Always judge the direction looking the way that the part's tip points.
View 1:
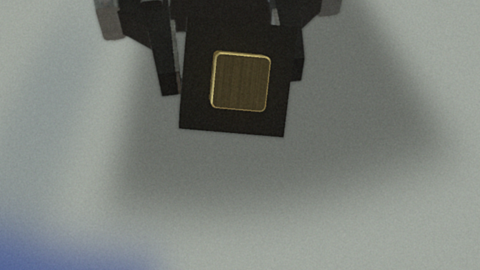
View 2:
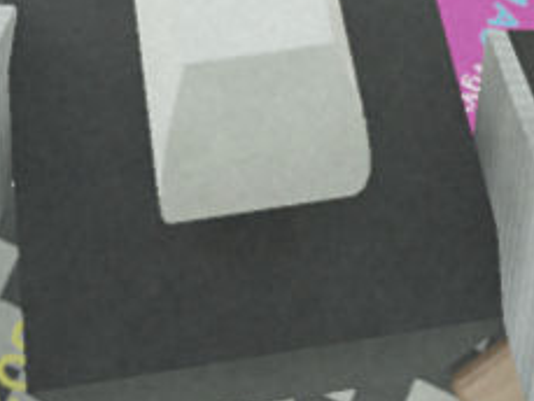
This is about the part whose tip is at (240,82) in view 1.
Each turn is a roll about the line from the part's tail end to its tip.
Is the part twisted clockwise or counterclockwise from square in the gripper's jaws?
Counterclockwise
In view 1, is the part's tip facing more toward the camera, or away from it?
Toward
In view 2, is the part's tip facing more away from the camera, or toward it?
Away
